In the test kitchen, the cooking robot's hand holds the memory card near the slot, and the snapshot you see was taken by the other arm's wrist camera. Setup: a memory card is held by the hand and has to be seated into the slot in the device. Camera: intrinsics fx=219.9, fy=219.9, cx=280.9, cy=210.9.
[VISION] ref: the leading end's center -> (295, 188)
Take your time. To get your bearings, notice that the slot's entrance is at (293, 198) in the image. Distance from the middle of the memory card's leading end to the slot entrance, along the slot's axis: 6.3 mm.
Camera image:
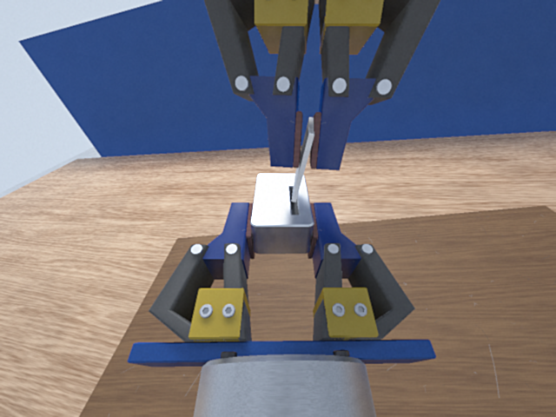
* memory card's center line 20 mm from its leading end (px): (304, 151)
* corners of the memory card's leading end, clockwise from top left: (294, 177), (298, 177), (295, 202), (291, 201)
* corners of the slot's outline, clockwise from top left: (289, 186), (295, 186), (299, 214), (291, 214)
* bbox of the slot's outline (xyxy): [289, 186, 299, 214]
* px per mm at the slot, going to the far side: 1.1
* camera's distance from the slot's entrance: 11.6 cm
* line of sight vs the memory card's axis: 59°
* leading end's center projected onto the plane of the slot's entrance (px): (294, 198)
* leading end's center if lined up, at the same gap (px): (294, 188)
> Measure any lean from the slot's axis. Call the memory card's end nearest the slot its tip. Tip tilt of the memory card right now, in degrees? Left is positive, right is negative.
+9°
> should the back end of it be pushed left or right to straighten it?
left
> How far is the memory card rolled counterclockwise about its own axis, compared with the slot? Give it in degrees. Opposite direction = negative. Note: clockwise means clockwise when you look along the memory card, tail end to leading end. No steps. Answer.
-7
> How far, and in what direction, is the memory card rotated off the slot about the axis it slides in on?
7 degrees clockwise
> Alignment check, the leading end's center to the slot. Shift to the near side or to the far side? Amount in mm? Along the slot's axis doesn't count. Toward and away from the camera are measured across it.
0.0 mm
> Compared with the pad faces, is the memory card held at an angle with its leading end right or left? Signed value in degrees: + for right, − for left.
-10
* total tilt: 9°
